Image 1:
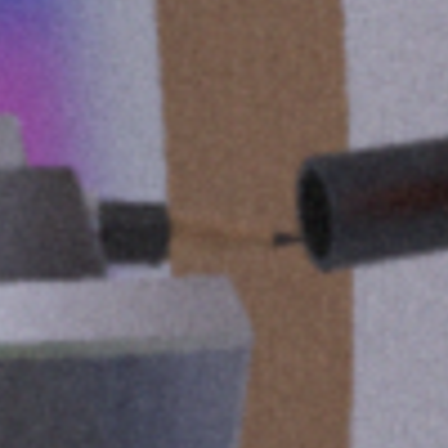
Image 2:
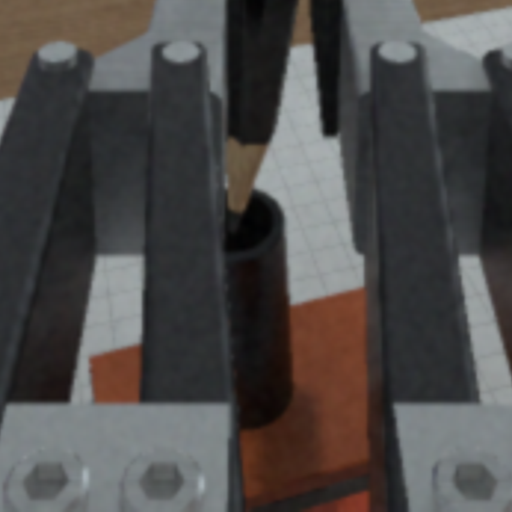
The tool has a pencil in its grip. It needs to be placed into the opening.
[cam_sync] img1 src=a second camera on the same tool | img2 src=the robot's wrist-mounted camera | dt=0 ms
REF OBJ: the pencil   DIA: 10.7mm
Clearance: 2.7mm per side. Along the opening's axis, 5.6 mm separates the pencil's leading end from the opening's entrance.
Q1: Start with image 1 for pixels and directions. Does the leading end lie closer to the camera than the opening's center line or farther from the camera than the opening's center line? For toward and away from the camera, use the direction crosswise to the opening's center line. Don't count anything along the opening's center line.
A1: Closer
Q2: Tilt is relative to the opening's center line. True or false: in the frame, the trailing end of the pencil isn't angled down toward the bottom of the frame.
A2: True
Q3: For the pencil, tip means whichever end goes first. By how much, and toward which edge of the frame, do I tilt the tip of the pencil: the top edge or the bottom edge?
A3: 9° toward the top edge
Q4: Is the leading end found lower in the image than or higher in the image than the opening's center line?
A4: Lower
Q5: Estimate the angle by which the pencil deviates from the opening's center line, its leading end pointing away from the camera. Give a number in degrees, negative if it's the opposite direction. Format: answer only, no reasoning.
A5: +5
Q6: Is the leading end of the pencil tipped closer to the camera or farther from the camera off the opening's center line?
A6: Farther
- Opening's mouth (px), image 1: [315, 214]
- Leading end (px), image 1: [302, 239]
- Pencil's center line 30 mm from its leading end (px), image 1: [131, 234]
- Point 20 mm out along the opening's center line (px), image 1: [206, 230]
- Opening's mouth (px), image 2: [234, 221]
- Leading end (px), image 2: [232, 230]
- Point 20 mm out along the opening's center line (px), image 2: [229, 142]
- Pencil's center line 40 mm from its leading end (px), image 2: [260, 60]
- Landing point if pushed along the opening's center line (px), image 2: [234, 252]
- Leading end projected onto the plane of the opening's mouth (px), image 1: [333, 235]
